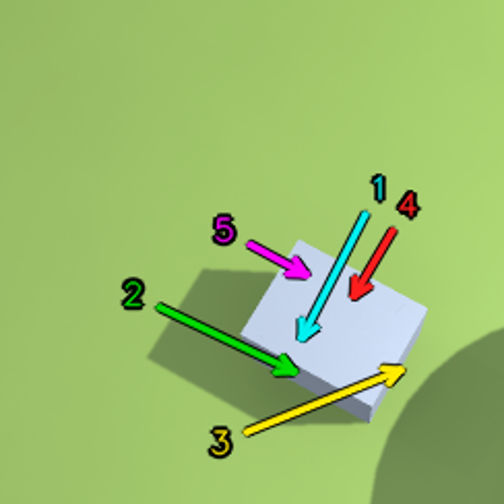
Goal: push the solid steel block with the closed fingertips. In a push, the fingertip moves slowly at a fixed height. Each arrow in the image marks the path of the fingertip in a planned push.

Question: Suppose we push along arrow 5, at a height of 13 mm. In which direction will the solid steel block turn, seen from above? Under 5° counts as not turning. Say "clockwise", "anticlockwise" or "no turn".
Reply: clockwise
